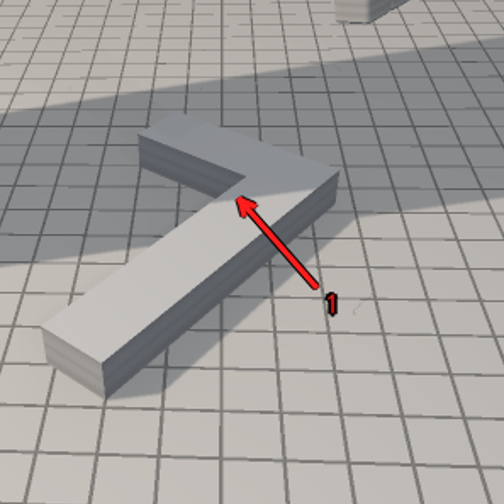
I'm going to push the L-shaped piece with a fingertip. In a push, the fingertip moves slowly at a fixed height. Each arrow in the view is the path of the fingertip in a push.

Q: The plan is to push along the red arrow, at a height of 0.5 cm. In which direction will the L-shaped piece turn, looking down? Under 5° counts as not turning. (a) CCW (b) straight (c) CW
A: a
